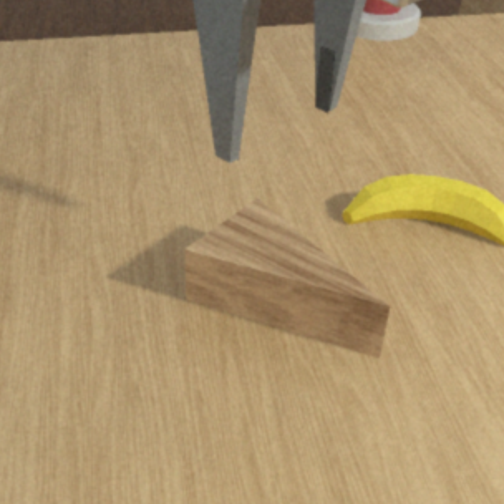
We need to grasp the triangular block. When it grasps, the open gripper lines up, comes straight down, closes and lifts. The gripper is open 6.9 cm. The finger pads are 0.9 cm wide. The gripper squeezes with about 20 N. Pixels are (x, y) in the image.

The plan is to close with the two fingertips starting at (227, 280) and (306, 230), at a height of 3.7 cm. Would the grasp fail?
No.
